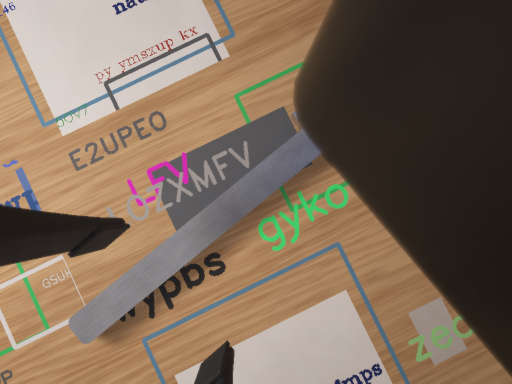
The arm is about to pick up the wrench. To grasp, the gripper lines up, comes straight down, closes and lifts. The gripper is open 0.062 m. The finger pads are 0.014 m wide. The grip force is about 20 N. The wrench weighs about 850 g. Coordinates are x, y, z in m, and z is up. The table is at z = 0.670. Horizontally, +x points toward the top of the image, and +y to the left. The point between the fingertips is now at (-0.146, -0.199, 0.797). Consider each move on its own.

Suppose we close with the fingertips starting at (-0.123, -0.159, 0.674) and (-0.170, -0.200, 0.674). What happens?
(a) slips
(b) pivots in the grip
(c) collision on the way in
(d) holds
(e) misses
b

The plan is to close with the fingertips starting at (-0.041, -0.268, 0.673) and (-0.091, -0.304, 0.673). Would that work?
No
